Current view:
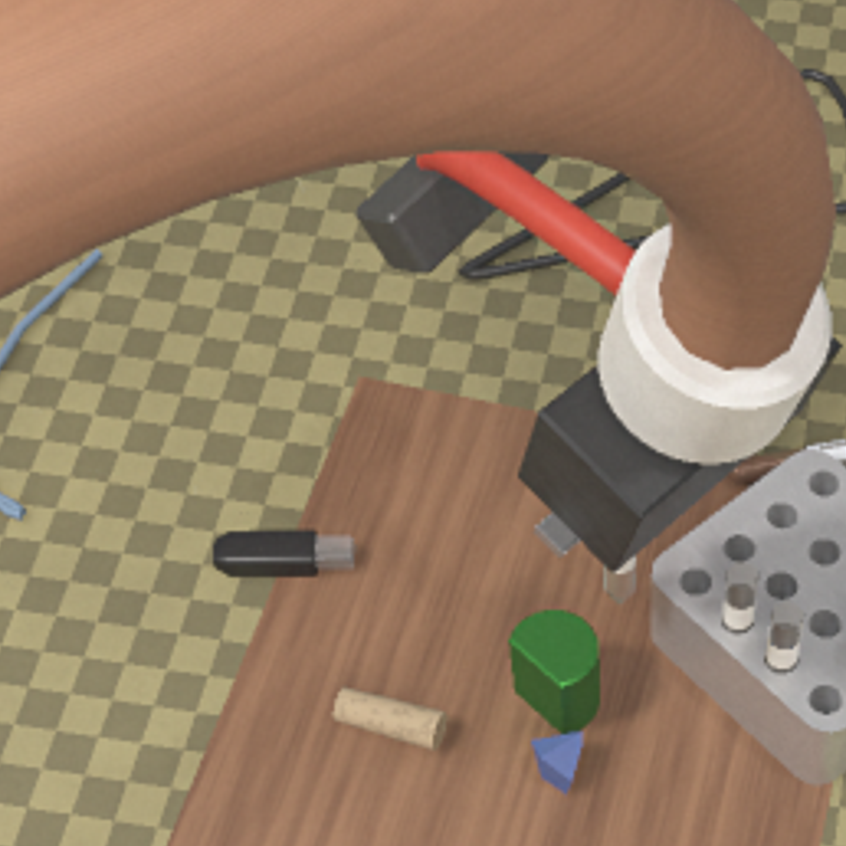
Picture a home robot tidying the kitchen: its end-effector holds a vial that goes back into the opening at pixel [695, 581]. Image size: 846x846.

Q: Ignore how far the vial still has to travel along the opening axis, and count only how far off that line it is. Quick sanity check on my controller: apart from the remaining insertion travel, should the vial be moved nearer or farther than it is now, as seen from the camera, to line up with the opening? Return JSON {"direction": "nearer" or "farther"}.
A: {"direction": "farther"}
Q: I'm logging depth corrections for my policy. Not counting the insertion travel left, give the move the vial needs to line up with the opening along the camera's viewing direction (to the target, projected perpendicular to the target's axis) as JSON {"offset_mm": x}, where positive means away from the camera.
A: {"offset_mm": 10.7}
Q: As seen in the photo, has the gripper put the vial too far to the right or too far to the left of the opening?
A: It has put it too far to the left.
